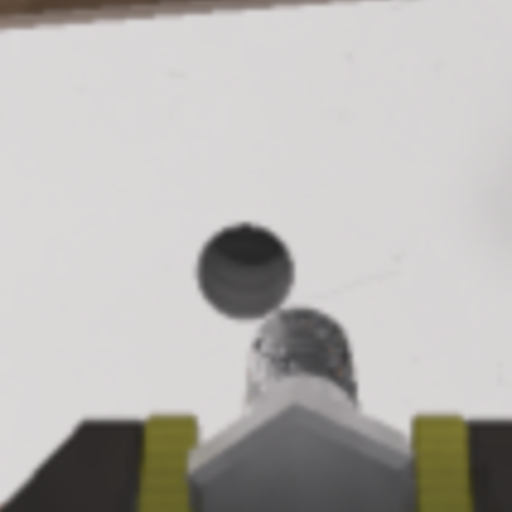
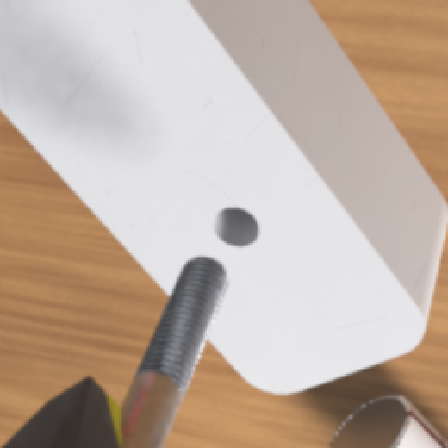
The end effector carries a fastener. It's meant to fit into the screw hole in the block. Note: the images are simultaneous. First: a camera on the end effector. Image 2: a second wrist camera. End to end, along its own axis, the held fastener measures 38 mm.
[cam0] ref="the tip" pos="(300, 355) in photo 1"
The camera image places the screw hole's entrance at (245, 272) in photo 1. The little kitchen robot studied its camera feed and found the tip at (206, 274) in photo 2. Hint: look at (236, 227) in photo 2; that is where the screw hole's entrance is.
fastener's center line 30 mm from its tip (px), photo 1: (303, 482)
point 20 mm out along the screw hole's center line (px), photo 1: (238, 328)
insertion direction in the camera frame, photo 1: [0.00, -0.25, 0.97]
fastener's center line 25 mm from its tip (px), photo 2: (142, 425)
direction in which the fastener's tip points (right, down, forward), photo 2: [0.32, -0.75, 0.58]
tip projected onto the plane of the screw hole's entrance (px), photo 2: (237, 200)
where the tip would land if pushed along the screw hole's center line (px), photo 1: (299, 310)
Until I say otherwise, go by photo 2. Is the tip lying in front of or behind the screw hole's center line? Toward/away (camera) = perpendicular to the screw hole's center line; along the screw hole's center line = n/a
in front
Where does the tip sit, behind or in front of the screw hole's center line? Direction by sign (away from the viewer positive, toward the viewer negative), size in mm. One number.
-4
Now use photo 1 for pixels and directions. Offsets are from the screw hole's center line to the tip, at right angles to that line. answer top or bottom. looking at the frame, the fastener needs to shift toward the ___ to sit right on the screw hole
top
